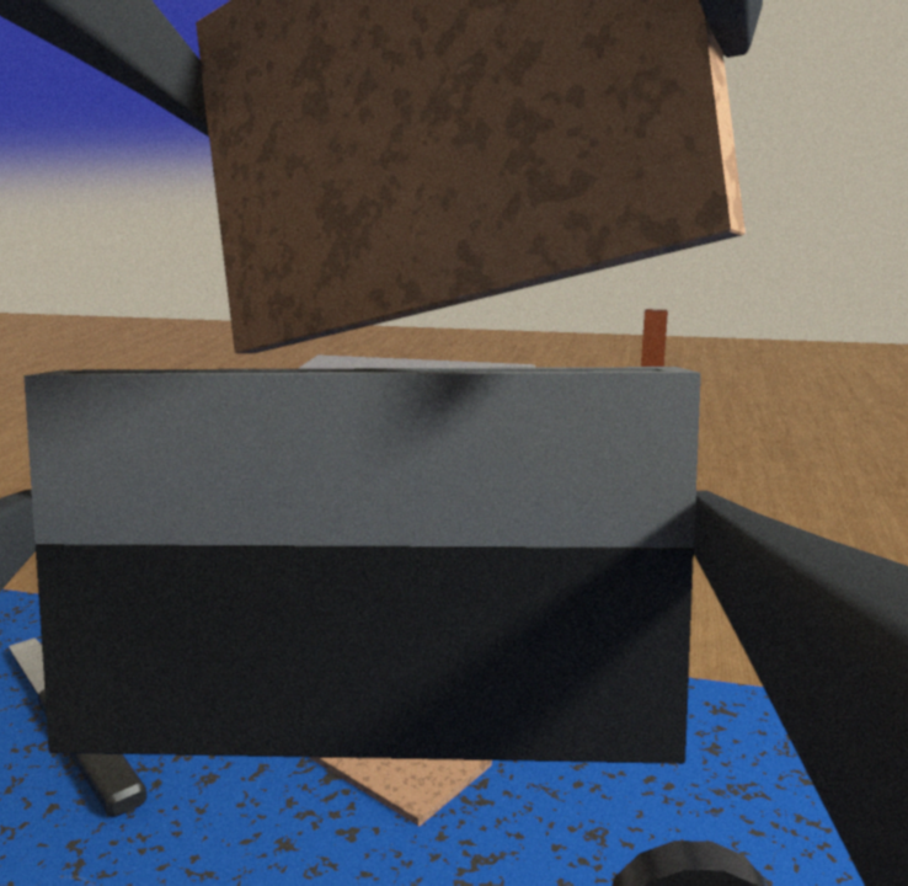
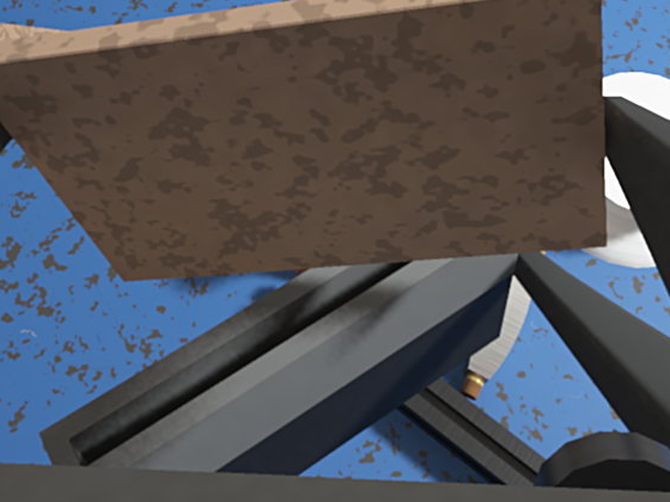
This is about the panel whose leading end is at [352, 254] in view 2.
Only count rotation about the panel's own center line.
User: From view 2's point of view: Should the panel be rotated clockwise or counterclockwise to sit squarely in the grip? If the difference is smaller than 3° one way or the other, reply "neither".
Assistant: neither
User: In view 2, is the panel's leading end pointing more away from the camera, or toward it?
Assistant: away
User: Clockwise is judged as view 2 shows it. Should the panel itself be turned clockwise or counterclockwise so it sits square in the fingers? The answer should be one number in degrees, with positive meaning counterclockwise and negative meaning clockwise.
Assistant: 0
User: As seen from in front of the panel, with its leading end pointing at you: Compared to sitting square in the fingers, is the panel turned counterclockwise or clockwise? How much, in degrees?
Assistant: 0°
